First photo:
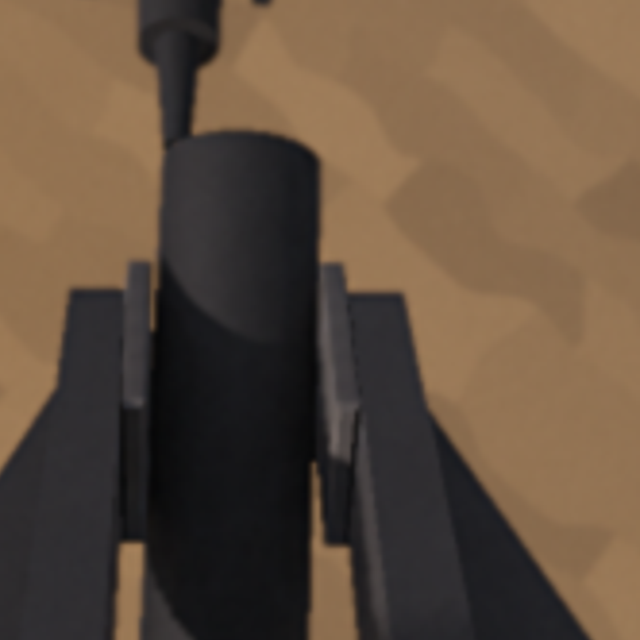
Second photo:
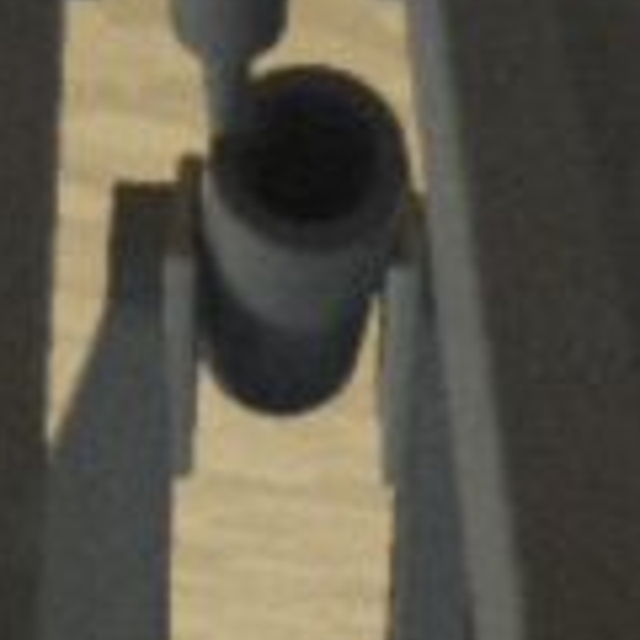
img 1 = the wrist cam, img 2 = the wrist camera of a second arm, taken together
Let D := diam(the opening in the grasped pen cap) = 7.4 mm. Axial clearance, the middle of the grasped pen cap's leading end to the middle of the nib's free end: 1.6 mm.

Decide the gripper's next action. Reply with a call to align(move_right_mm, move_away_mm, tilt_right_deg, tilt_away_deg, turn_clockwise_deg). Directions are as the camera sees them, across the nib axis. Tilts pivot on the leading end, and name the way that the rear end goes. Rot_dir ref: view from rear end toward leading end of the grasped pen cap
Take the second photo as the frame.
align(-4.3, 0.9, 2, -14, 0)
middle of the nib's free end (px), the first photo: [176, 147]
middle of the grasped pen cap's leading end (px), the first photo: [242, 159]
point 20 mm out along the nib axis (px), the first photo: [170, 418]
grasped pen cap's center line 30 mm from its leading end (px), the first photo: [225, 624]
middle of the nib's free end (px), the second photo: [226, 118]
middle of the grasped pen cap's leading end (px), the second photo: [308, 155]
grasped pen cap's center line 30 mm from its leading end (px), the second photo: [280, 325]
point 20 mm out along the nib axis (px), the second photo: [222, 324]
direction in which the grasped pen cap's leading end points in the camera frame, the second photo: [0.00, -0.48, -0.88]
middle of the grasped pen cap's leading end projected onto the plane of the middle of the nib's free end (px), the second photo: [309, 137]
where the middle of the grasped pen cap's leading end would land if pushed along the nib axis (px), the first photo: [242, 139]
